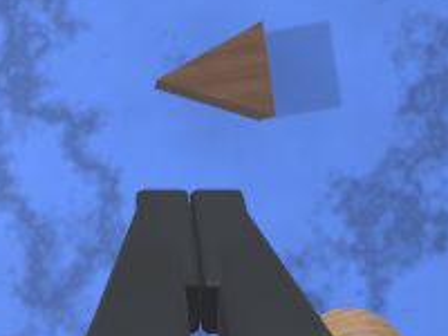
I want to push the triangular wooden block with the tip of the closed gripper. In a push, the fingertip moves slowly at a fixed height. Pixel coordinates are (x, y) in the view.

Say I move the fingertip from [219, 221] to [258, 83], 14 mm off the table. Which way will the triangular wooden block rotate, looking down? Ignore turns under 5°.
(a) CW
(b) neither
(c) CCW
c
